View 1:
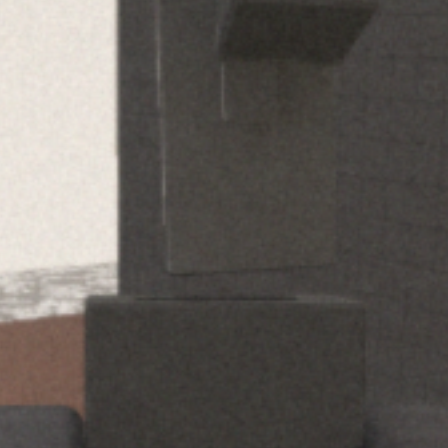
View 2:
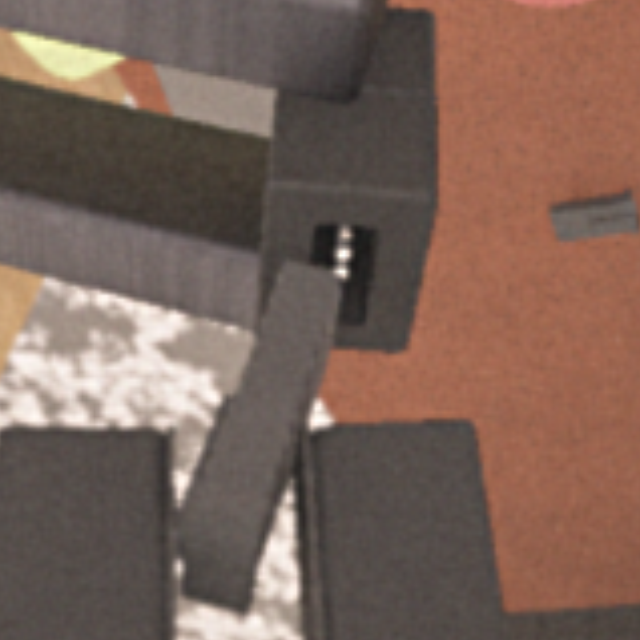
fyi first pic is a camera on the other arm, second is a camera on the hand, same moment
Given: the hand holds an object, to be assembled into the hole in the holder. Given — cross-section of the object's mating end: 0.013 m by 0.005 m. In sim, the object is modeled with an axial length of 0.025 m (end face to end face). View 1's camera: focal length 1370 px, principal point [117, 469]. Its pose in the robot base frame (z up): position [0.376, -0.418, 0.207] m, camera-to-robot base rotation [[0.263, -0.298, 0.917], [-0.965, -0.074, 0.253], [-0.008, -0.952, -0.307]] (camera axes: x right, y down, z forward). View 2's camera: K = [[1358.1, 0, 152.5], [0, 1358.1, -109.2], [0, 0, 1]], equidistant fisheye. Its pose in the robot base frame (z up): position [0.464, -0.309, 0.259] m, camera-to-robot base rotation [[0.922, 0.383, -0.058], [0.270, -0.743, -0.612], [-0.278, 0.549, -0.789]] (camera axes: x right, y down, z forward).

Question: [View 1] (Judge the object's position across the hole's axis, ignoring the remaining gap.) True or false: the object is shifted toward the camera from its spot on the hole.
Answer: True
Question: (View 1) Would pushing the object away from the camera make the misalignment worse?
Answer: No
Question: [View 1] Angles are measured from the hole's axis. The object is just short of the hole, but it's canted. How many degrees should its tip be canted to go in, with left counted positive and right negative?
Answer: +2°
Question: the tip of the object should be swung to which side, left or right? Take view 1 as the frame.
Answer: left
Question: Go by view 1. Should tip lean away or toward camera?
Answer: toward
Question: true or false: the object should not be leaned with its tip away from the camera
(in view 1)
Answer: true
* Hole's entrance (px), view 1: [218, 298]
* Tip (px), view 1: [249, 265]
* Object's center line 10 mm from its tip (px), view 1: [246, 136]
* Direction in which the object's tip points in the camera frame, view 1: [0.06, 0.93, 0.35]
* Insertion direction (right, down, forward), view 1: [0.00, 0.98, 0.17]
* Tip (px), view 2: [307, 315]
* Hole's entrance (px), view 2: [341, 276]
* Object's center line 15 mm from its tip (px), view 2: [258, 453]
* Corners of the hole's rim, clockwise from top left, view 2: [314, 222], [382, 227], [365, 326], [302, 321]
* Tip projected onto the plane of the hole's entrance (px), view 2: [309, 290]
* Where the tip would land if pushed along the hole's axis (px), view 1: [248, 300]
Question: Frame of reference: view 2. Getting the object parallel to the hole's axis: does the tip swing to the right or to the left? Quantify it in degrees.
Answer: Left, 11°
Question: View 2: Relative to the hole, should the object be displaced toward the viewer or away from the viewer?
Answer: Toward the viewer
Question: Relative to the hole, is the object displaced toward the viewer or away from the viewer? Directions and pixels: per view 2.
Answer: Away from the viewer
